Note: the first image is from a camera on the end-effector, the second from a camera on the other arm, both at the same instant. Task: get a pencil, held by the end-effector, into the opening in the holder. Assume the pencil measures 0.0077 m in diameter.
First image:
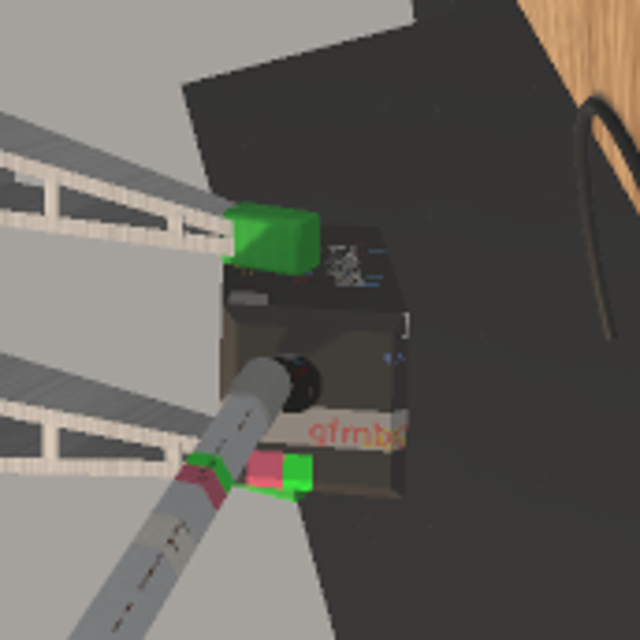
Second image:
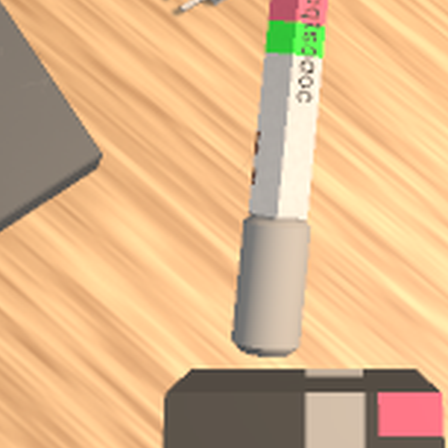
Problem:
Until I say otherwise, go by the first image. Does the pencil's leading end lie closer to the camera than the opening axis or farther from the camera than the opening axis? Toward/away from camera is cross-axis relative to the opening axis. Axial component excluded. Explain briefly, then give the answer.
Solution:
The first image: leading end at (267, 378), opening at (291, 383)
The second image: leading end at (264, 351), opening at (275, 372)
Let g be the gap along the axis, d the offset away from the first image's camera, and s the offset to the right in the first image
s ≈ -3.5 mm
In the first image it looks -0.8 mm out along the axis: 0.32 g + 0.95 d + 0.02 s = -0.8
In the second image it looks 2.1 mm out along the axis: 1.0 g - 0.04 s = 2.1
Solving: g = 2.0 mm, d = -1.4 mm
So: closer
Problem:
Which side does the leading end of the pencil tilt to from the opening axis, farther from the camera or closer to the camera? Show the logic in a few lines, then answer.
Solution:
Leading end at (267, 378)
50 mm back along its center line: (166, 541)
If it were straight, that would be at (271, 517)
The difference has a component of 33.8 px farther from the camera
At about 8.05 px/mm, that's 33.8 / 8.05 = 4.2 mm
Its tail end leans asin(4.2 / 50) = 5° that way, so its leading end points closer to the camera
So: closer
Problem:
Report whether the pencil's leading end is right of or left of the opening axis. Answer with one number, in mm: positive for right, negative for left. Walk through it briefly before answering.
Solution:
Leading end at (267, 378), opening at (291, 383)
Gap along the axis ≈ 1.9 mm
Pushed straight in, it lands at (267, 374)
Its miss has a component of 23.2 px left
Scale that way ≈ 6.71 px/mm
Offset = 23.2 / 6.71 = 3.5 mm
So: -3.5
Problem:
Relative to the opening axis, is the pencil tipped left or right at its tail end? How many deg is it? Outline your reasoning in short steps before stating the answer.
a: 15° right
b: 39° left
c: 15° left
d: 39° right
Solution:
Leading end at (267, 378)
50 mm back along its center line: (166, 541)
If it were straight, that would be at (271, 517)
The difference has a component of 107.0 px left
At about 8.38 px/mm, that's 107.0 / 8.38 = 12.8 mm
Its tail end leans asin(12.8 / 50) = 15° that way, so its leading end points right
So: c
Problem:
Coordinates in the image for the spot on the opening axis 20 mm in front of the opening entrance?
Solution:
(294, 431)
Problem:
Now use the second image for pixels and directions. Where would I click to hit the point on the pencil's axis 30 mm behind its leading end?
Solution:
(291, 78)
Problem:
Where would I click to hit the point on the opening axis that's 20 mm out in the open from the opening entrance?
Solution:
(277, 191)
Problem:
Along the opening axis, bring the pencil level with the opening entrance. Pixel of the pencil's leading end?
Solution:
(264, 370)
